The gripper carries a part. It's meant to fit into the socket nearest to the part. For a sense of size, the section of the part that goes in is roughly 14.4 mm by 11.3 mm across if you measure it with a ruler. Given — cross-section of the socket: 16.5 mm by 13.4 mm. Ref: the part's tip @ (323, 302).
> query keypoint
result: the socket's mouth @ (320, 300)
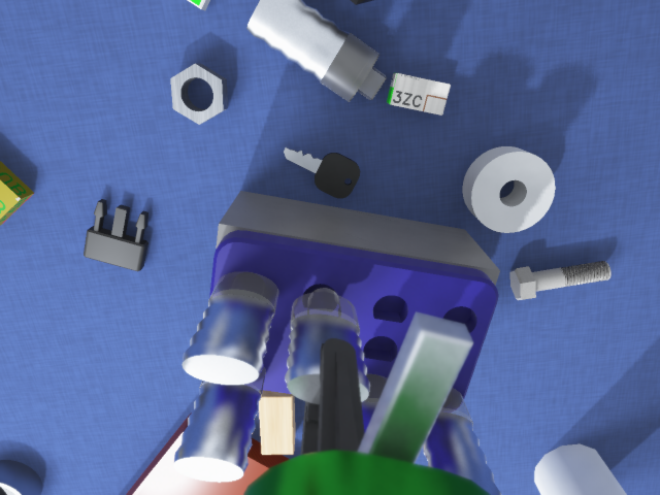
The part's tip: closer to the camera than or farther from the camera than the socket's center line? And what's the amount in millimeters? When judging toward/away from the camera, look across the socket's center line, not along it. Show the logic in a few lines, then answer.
Tip at (323, 302), socket at (320, 300)
Gap along the axis ≈ 3.6 mm
Pushed straight in, it lands at (323, 298)
Its miss has a component of 1.4 px closer to the camera
Scale that way ≈ 1.96 px/mm
Offset = 1.4 / 1.96 = 0.7 mm
So: 0.7 mm closer
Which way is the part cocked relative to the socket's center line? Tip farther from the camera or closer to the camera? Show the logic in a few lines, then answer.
If it were straight, the part would be seen about 27° from end-on
It's seen about 22° from end-on
Its tail end leans 27 - 22 = 5° closer to the camera, so its tip points farther from the camera
So: farther
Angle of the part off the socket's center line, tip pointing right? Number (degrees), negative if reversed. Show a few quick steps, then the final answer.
Tip at (323, 302)
30 mm back along its center line: (325, 331)
If it were straight, that would be at (323, 337)
The difference has a component of 1.5 px right
At about 2.56 px/mm, that's 1.5 / 2.56 = 0.6 mm
Its tail end leans asin(0.6 / 30) = 1° that way, so its tip points left
So: -1
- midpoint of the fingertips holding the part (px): (329, 366)
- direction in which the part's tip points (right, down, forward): [-0.03, -0.27, 0.96]
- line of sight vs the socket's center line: 27 degrees
